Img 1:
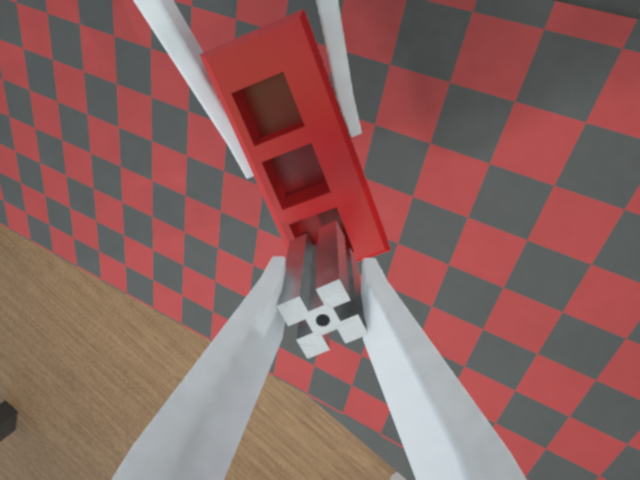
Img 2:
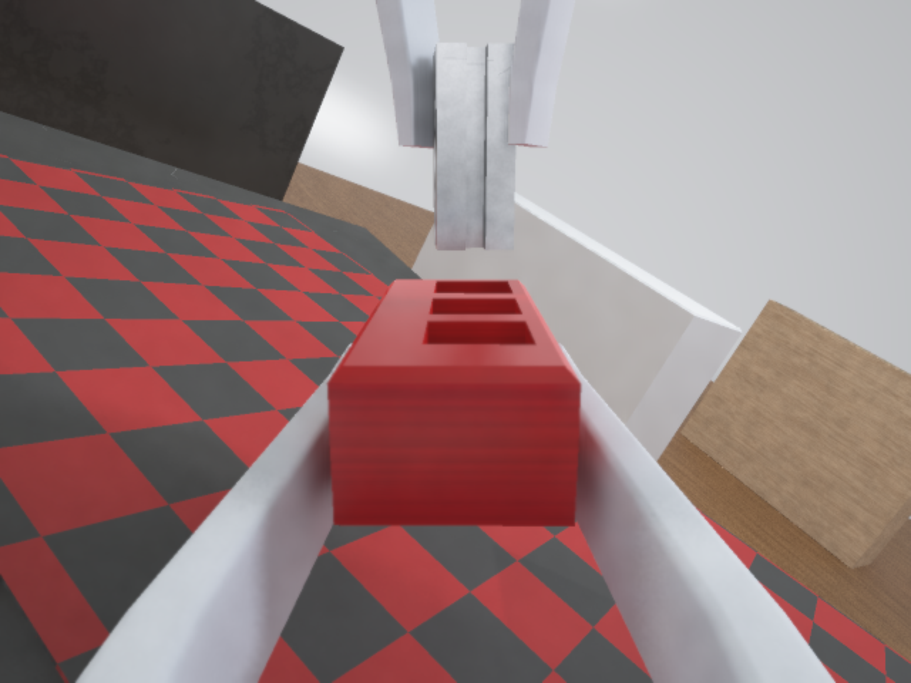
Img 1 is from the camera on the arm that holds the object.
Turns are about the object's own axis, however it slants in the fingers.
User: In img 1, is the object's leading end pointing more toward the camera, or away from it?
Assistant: away

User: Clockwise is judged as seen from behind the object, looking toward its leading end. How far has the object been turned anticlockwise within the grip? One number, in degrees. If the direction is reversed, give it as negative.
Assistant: 27

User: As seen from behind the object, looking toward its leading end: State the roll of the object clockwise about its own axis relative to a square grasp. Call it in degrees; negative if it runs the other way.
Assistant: -27

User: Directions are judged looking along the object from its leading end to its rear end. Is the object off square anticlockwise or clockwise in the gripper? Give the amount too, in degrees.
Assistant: 27 deg clockwise
